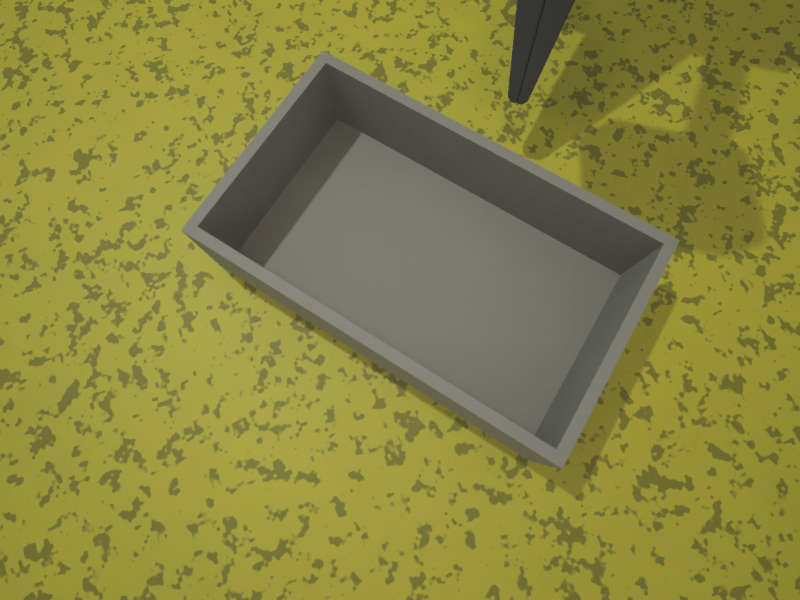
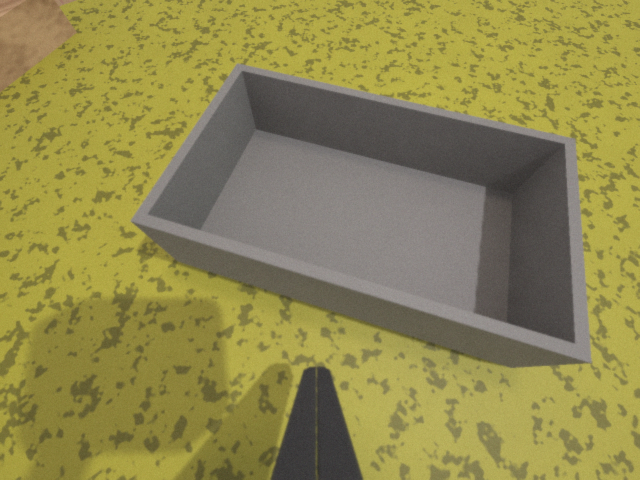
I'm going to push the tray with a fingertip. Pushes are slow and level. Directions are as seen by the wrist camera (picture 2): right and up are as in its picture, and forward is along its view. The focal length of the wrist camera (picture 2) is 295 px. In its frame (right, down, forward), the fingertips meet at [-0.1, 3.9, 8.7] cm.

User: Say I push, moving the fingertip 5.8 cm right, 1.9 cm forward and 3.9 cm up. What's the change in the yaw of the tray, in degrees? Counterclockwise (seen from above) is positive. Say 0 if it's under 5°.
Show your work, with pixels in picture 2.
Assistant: The push goes from [316, 372] to [479, 240].
In picture 2, it goes mostly right.
The center of mass is at [361, 210]. Projected to the push's height, it's at [367, 190].
The push's line passes below the center of mass.
Pushing right, below the center of mass, turns it counterclockwise.
Answer: 24

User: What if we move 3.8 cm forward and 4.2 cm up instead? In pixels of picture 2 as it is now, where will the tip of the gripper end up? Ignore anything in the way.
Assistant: [317, 233]
